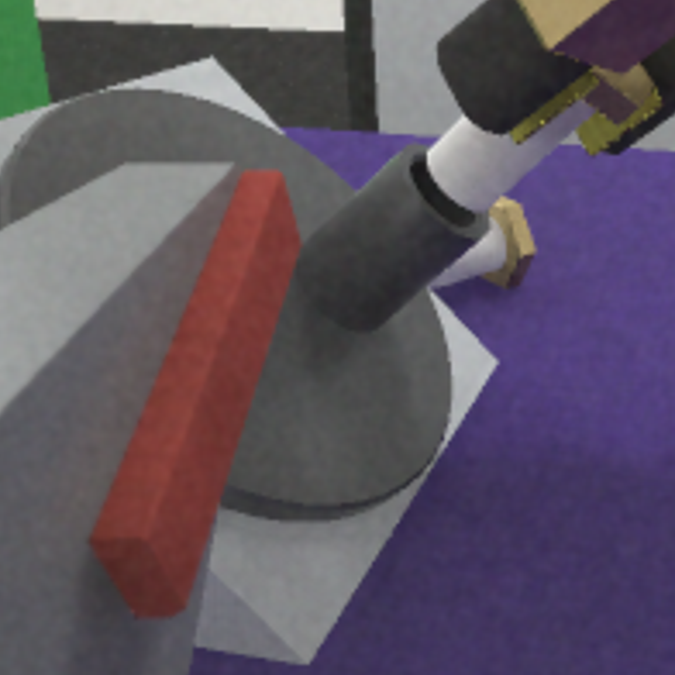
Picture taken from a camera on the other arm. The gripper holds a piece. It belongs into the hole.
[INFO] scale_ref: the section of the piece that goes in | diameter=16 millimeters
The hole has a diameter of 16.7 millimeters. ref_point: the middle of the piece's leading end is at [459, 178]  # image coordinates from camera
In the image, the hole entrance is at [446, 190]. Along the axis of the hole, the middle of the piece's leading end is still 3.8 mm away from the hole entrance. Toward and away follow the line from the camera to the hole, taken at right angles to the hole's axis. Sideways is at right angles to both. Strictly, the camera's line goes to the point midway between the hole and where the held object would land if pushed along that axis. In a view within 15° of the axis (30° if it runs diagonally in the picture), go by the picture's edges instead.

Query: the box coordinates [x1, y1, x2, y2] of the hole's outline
[413, 156, 478, 225]
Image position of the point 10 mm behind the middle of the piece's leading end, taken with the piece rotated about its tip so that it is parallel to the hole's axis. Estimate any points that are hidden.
[495, 146]
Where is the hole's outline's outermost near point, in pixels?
[431, 203]
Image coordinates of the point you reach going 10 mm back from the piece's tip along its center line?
[493, 146]
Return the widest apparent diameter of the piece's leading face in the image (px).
83 px
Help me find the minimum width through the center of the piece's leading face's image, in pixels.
39 px
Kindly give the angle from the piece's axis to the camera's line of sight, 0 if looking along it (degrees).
62°
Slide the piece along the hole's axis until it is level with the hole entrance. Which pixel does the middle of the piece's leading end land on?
[446, 190]
